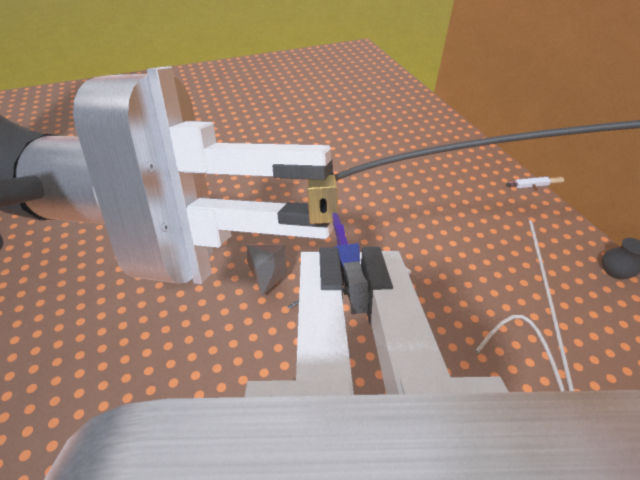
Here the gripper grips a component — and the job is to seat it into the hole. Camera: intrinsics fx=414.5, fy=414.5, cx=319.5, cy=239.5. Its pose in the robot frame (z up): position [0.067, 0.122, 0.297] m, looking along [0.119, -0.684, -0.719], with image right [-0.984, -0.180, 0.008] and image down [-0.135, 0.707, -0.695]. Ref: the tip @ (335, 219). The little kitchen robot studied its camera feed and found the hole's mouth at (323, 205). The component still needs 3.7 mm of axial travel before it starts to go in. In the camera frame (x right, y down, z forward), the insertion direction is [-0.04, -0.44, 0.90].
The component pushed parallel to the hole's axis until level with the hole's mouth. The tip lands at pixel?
(335, 216)

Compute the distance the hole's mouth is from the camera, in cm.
19.7 cm

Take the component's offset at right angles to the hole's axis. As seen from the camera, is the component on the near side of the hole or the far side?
far

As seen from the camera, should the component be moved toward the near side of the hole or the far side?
near

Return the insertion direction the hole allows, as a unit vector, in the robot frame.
[0.20, -0.92, -0.34]

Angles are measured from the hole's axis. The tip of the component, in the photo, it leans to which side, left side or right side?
left

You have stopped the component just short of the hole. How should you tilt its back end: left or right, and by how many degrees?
Left, 3°

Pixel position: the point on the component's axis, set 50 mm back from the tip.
(351, 273)

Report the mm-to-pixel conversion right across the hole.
2.1

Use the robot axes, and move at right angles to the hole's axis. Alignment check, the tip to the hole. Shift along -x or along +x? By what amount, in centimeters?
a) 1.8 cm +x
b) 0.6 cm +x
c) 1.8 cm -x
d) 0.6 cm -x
b

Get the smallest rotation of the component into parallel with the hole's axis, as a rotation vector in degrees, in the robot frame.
[0, 1, -3]

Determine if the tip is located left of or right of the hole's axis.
right

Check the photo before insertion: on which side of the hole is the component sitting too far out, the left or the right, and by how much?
The right, 5 mm

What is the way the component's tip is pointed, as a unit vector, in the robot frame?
[0.25, -0.91, -0.34]
